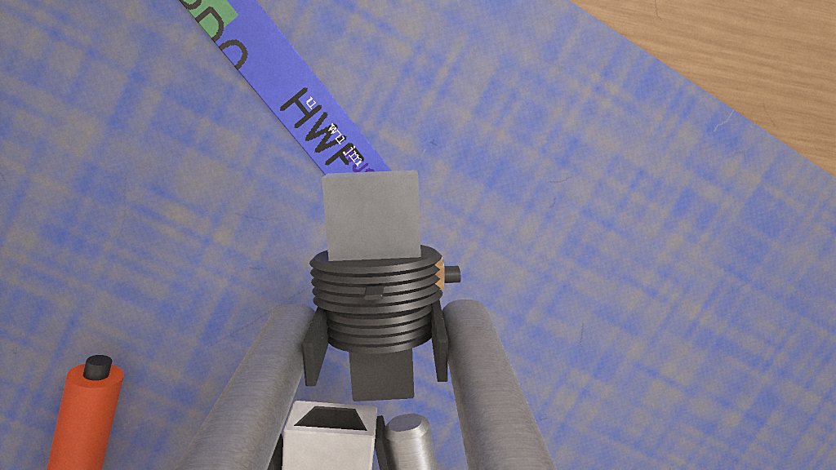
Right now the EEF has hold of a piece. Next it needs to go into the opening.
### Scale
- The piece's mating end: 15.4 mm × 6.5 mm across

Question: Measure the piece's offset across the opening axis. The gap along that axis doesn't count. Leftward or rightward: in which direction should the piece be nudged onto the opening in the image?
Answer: Leftward
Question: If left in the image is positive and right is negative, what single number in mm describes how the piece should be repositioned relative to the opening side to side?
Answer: +12.4 mm
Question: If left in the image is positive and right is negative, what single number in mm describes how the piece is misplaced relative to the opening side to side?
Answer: -12.4 mm
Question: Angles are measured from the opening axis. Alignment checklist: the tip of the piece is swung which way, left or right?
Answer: right
